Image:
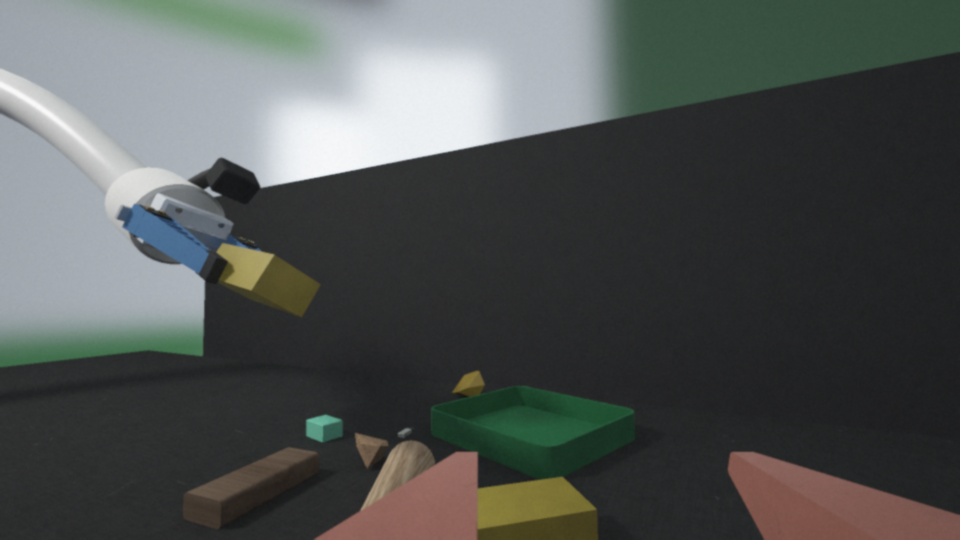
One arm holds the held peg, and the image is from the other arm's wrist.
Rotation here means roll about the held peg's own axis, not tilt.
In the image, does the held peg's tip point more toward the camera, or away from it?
toward

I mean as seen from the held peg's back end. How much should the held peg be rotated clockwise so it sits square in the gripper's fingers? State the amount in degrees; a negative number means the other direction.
14

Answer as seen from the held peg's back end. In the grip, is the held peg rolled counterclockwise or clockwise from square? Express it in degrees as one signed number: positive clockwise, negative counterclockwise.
-14

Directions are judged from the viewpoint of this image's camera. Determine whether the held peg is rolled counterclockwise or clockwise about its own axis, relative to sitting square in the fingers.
clockwise
